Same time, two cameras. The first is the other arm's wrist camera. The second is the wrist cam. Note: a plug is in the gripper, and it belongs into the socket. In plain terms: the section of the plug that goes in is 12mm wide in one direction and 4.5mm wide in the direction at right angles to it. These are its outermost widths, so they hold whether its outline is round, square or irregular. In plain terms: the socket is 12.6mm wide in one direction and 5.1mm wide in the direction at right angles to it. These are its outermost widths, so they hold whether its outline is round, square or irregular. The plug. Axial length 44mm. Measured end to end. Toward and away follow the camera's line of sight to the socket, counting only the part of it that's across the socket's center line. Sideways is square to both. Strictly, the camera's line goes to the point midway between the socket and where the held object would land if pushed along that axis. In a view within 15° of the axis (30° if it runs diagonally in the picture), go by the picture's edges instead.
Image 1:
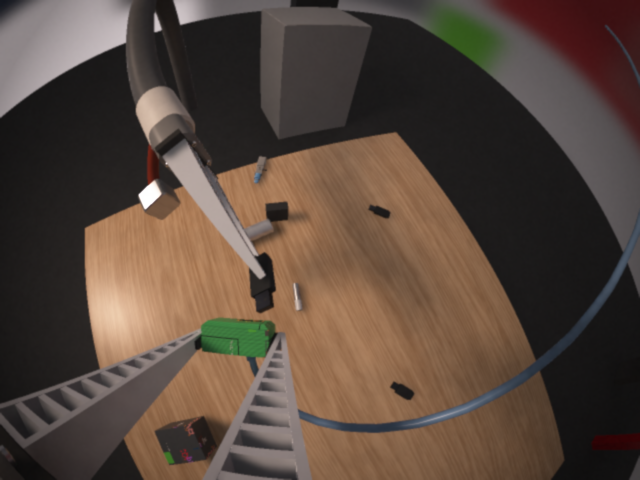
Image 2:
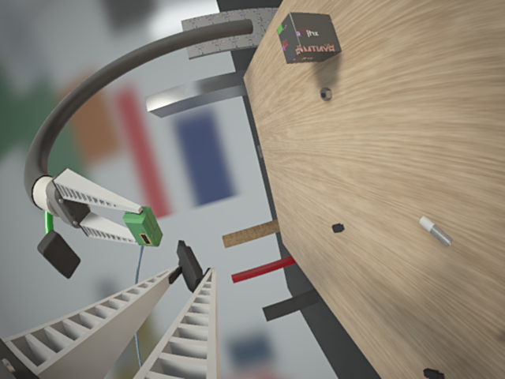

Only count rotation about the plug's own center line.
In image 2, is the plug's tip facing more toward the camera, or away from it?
Away
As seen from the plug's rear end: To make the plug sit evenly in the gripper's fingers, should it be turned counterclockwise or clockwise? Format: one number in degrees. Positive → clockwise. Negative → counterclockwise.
-22
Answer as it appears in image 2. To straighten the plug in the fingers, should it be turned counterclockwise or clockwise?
Counterclockwise
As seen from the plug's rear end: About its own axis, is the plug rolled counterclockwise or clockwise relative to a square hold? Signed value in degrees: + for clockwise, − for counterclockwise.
22
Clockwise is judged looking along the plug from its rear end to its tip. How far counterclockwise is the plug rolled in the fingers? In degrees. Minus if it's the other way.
-22
